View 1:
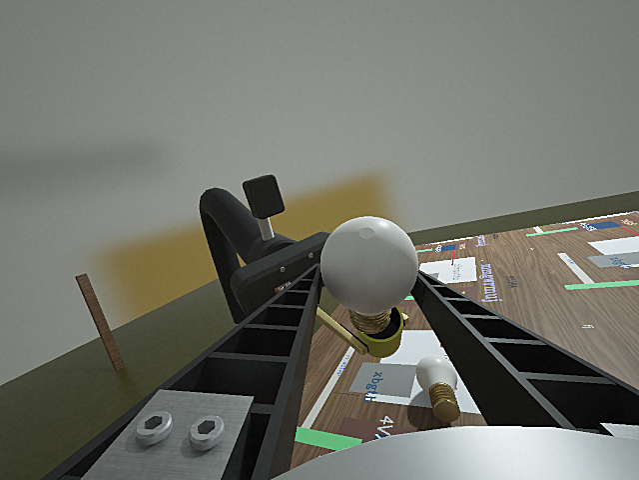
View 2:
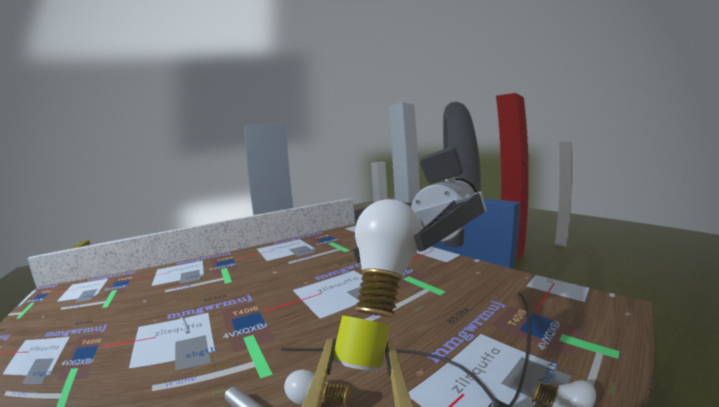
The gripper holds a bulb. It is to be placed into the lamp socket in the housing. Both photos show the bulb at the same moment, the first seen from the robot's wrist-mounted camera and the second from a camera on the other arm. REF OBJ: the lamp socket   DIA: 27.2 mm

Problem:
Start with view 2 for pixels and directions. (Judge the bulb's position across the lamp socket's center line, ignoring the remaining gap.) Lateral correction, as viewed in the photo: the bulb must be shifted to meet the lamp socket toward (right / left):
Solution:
Left
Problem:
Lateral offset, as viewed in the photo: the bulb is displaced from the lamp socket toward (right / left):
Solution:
Right
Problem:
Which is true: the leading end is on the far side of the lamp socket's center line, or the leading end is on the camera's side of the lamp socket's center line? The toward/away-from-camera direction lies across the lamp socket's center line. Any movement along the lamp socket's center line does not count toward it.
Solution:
Camera's side
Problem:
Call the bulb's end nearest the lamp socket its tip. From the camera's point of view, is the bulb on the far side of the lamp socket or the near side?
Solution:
The near side
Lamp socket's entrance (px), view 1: (378, 318)
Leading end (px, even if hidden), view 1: (369, 314)
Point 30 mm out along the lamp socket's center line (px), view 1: (378, 294)
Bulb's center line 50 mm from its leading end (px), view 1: (368, 269)
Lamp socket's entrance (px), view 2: (366, 320)
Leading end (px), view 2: (374, 313)
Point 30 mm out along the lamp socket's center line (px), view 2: (375, 275)
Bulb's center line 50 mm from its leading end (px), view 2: (387, 239)
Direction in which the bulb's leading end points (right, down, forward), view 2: [-0.20, 0.86, -0.46]
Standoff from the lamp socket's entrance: 5.0 mm
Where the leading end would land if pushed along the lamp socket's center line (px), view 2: (373, 321)
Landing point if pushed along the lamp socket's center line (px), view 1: (369, 318)
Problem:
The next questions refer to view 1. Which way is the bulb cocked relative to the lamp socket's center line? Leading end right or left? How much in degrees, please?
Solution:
Left, 1°
